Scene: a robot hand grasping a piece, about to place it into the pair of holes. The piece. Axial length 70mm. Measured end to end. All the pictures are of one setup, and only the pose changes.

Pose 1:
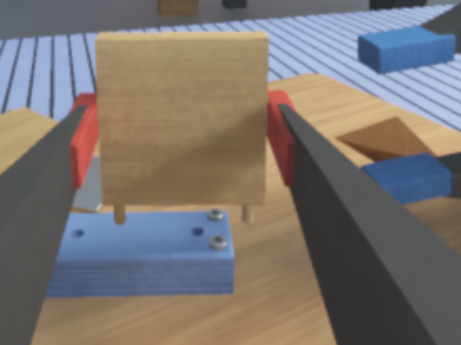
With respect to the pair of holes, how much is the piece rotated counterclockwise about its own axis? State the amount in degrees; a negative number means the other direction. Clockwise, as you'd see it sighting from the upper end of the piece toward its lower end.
0
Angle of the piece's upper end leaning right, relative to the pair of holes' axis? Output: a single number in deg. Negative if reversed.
1
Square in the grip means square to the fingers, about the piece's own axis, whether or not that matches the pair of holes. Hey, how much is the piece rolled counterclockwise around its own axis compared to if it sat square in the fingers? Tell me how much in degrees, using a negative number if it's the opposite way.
0
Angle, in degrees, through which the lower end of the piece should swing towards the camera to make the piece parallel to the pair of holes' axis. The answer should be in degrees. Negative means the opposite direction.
0
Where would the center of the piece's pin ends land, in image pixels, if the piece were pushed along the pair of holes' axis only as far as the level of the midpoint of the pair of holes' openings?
[184, 247]

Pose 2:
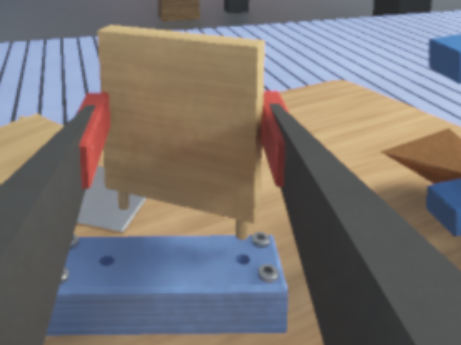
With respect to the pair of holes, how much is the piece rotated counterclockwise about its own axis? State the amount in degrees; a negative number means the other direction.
-23
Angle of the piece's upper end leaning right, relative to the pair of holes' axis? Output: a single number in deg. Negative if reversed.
0
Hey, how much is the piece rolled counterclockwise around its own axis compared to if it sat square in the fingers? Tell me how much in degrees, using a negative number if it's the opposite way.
-23
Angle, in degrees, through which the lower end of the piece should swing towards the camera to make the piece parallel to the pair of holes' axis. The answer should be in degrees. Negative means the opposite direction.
0
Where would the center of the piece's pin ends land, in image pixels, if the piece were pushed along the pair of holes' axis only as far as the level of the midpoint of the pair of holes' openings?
[180, 235]

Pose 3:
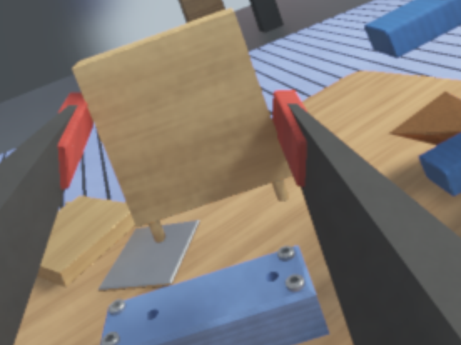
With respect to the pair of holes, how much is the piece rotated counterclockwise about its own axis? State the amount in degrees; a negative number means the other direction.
0
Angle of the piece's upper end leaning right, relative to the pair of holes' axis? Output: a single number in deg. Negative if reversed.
0
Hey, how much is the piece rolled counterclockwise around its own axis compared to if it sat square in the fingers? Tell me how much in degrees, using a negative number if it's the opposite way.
-1
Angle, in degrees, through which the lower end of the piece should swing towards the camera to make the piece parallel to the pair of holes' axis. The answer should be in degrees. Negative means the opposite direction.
0
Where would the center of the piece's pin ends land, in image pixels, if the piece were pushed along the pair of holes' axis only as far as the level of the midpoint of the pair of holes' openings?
[246, 285]

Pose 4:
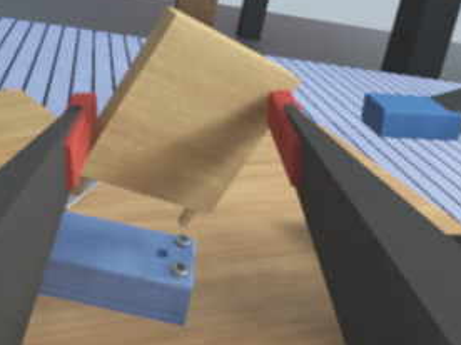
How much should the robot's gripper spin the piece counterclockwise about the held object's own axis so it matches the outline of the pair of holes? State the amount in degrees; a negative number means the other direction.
-27
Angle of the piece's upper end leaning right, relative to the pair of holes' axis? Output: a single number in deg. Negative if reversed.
21
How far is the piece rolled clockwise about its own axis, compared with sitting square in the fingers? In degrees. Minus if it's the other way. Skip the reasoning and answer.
-24
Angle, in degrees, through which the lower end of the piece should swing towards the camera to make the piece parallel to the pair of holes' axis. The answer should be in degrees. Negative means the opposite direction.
-2
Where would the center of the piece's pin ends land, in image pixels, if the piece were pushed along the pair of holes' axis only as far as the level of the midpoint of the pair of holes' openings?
[121, 257]

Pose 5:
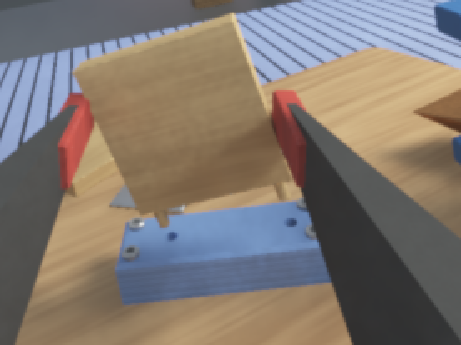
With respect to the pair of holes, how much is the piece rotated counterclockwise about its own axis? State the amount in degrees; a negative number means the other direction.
-6
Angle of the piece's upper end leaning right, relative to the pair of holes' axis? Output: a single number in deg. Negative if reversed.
-12
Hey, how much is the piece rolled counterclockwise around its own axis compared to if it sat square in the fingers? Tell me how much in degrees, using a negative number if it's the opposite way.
-8
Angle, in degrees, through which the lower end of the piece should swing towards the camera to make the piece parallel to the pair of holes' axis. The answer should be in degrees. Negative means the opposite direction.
2
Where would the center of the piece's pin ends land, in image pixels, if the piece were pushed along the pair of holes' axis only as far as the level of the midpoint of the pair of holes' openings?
[228, 241]

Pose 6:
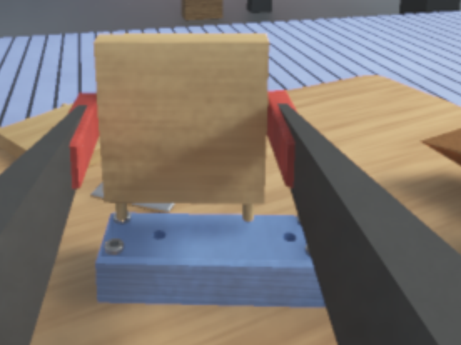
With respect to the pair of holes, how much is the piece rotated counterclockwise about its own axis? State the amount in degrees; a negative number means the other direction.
0
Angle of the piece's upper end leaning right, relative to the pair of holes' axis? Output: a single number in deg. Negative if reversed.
0
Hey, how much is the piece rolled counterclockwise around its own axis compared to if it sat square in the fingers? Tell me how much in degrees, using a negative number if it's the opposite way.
-2
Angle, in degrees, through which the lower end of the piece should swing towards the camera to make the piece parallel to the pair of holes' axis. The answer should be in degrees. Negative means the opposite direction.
3
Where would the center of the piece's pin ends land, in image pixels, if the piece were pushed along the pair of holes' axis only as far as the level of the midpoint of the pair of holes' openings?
[184, 224]

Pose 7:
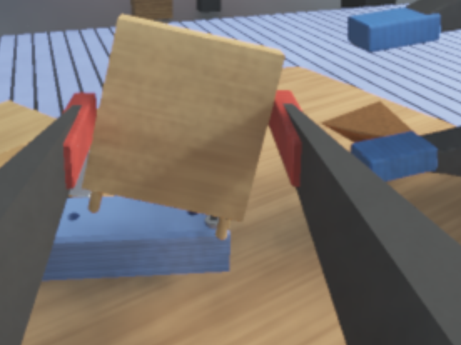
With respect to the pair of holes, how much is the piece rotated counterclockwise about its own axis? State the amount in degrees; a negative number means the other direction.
-3
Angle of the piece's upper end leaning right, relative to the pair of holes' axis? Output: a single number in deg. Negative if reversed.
14
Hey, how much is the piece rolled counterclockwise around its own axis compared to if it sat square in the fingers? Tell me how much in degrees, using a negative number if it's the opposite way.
1
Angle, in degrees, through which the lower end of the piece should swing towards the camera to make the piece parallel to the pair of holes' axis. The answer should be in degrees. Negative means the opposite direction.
-4
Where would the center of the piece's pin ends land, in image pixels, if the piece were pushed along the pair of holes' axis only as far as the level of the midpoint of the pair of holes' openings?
[157, 240]

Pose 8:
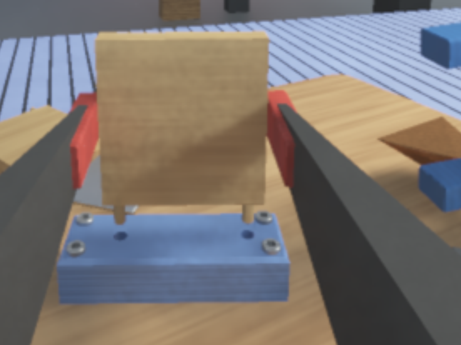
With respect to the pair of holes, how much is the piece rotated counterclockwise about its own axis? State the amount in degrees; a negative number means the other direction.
0
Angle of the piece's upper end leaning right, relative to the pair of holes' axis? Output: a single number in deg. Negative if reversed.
0
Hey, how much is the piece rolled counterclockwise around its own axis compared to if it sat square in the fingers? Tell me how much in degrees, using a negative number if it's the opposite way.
0
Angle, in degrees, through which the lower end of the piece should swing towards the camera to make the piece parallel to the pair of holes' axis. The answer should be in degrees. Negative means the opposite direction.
0
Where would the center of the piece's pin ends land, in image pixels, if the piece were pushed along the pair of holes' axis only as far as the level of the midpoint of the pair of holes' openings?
[183, 235]
